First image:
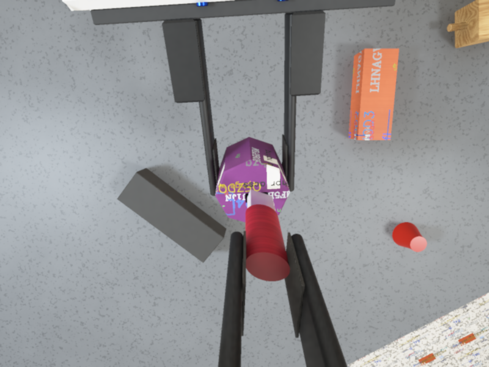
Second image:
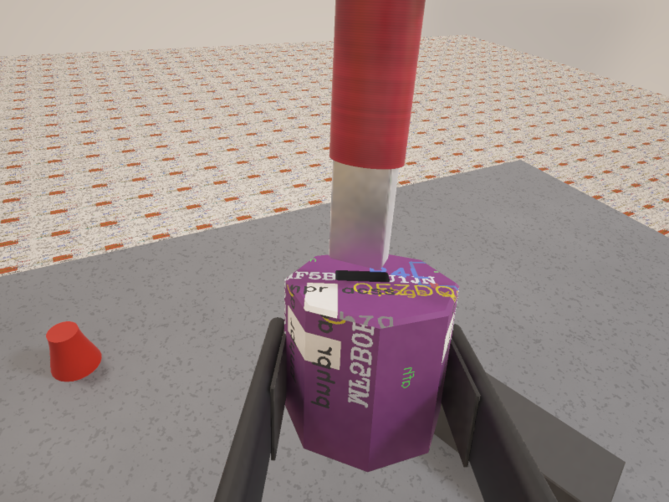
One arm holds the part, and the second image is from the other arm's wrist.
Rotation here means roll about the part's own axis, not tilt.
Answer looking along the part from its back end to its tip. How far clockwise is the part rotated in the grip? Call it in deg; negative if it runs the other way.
16
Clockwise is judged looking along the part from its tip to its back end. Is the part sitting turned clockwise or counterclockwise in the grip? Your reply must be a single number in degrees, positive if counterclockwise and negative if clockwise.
16
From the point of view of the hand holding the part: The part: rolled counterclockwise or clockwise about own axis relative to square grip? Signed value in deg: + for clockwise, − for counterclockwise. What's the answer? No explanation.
16
